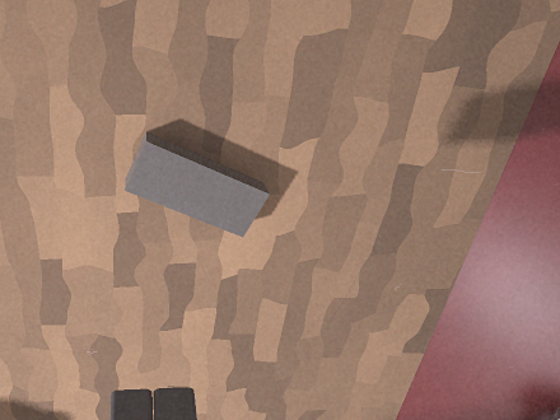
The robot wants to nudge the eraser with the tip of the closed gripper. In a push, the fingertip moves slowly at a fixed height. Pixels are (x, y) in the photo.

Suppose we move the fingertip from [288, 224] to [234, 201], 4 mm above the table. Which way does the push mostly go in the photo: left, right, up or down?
left

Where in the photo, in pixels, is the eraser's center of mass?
[196, 186]

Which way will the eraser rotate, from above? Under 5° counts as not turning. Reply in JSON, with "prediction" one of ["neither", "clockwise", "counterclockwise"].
{"prediction": "neither"}
